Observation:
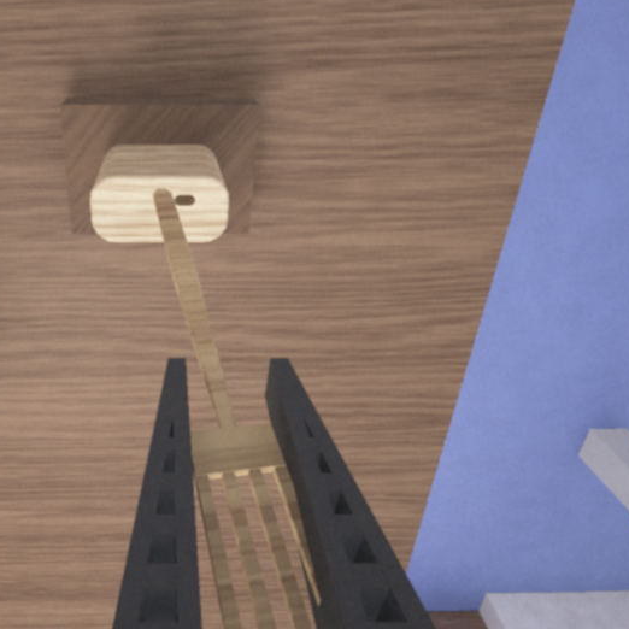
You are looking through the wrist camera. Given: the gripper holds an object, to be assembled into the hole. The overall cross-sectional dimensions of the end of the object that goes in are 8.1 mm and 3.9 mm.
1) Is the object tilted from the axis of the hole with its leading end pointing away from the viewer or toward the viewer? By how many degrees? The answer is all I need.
7.0° toward
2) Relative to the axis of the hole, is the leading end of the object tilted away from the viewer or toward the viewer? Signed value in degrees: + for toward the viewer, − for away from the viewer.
7.0
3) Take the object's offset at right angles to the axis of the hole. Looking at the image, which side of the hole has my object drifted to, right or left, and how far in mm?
Left, 10.0 mm
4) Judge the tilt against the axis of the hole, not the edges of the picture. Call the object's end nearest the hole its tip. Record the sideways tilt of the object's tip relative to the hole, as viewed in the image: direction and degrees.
Left, 6.9°
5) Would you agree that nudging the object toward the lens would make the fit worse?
Yes
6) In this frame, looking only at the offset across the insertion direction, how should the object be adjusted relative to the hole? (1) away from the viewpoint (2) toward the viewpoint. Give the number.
1
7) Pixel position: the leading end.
[161, 190]
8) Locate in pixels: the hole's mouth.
[184, 200]
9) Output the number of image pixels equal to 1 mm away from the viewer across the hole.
2.1
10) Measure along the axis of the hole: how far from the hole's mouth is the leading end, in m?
0.0118 m
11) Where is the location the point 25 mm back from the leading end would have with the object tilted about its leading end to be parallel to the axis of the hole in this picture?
[160, 213]
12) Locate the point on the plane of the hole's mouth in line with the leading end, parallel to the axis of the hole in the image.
[161, 181]
